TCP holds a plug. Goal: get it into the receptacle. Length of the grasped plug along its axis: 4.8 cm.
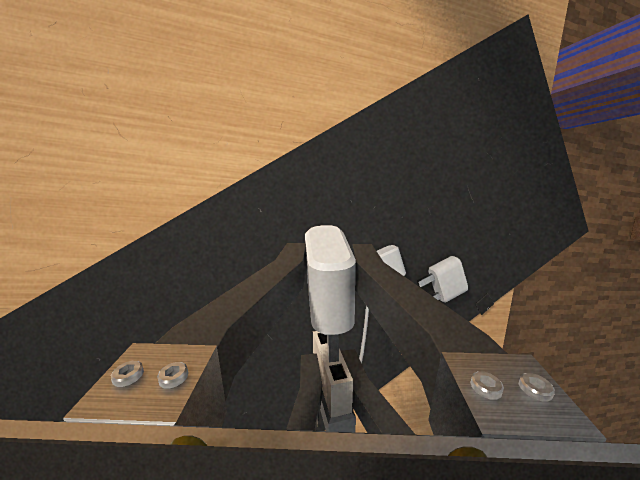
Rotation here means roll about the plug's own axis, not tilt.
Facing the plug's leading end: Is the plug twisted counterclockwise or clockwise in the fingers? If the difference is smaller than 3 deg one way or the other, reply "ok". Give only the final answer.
Clockwise
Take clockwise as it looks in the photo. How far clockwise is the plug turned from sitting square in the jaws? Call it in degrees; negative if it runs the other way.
-7
